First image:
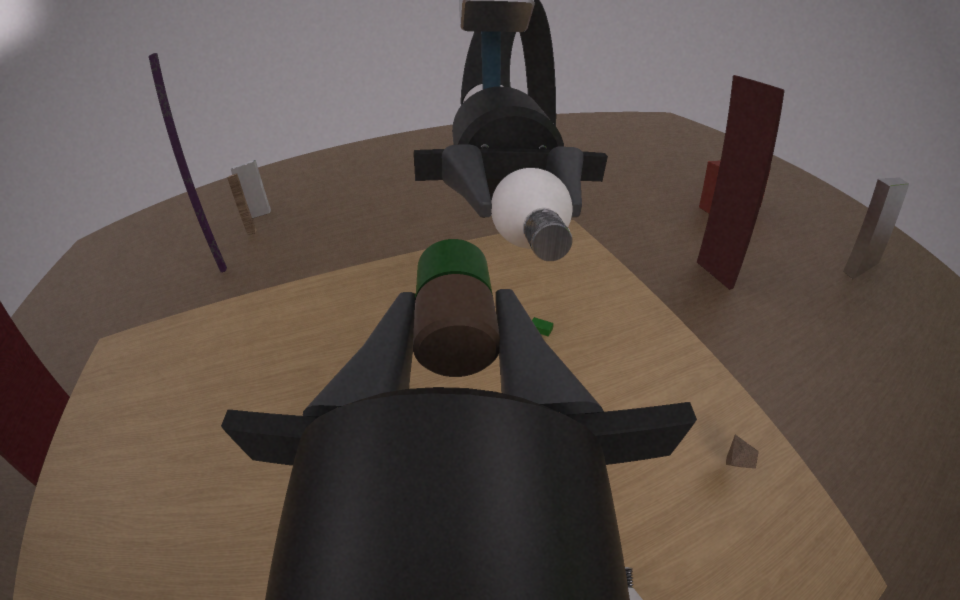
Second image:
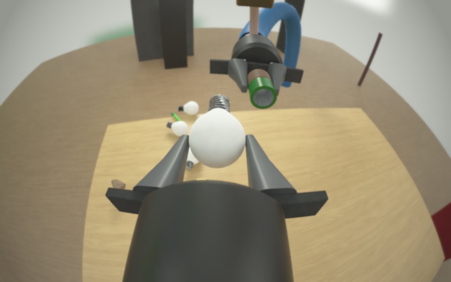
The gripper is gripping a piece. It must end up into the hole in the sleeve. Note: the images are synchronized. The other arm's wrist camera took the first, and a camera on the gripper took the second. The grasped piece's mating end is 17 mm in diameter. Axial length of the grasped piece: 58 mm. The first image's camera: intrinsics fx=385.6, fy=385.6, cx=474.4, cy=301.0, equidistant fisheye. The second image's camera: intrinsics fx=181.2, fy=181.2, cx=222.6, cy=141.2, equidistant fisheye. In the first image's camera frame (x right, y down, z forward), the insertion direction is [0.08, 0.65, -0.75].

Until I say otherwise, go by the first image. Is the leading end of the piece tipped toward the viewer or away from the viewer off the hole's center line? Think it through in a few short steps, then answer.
Leading end at (552, 243)
50 mm back along its center line: (527, 201)
If it were straight, that would be at (527, 189)
The difference has a component of 11.1 px away from the viewer
At about 1.79 px/mm, that's 11.1 / 1.79 = 6.2 mm
Its back end leans asin(6.2 / 50) = 7° that way, so its leading end points toward the viewer
So: toward

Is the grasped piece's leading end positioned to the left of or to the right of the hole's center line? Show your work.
Leading end at (552, 243), hole at (452, 268)
Gap along the axis ≈ 11.6 mm
Pushed straight in, it lands at (560, 260)
Its miss has a component of 107.1 px to the right
Scale that way ≈ 2.83 px/mm
Offset = 107.1 / 2.83 = 37.8 mm
So: right
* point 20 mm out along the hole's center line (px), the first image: (450, 238)
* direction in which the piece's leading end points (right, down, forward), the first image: [0.08, 0.55, -0.83]
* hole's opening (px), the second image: (263, 97)
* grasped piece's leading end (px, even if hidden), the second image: (219, 102)
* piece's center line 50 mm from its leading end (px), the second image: (216, 152)
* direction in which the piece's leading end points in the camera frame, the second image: [0.03, -0.80, 0.60]
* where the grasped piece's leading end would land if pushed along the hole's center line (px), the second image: (220, 95)

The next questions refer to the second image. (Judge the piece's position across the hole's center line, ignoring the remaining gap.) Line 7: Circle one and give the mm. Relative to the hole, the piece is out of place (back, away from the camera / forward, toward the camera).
Forward, toward the camera, 7.4 mm

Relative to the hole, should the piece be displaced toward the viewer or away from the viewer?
Away from the viewer
